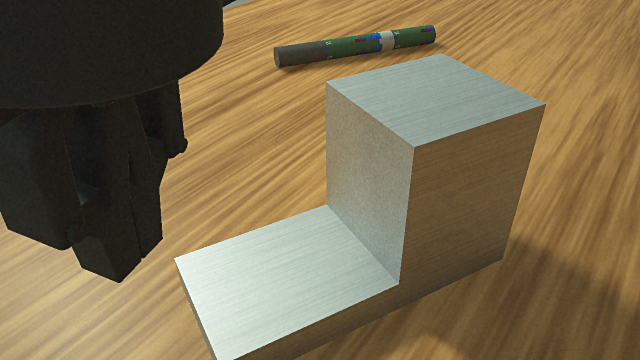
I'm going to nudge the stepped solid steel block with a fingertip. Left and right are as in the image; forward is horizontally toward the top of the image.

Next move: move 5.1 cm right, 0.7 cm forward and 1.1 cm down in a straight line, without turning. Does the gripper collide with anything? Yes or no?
No
